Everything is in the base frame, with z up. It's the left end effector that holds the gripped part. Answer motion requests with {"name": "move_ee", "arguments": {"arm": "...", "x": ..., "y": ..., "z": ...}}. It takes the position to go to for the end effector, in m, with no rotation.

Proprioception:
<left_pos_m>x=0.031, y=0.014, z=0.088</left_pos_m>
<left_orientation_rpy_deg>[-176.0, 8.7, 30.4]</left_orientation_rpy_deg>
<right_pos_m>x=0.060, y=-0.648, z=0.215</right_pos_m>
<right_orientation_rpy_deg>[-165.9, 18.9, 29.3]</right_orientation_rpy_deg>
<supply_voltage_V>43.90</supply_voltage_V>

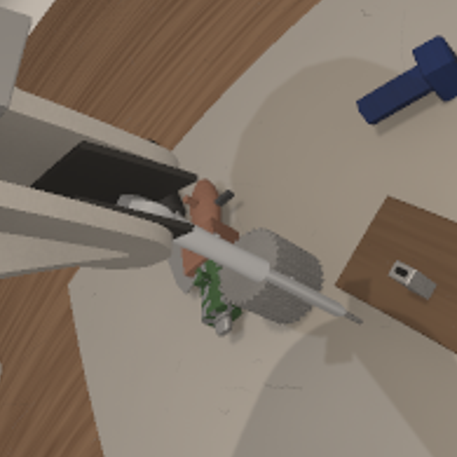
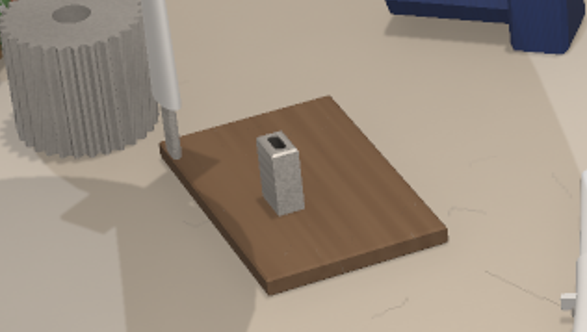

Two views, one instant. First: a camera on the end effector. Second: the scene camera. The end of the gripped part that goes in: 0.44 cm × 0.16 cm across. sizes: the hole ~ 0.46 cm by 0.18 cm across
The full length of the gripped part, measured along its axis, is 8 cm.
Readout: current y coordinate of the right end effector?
-0.648
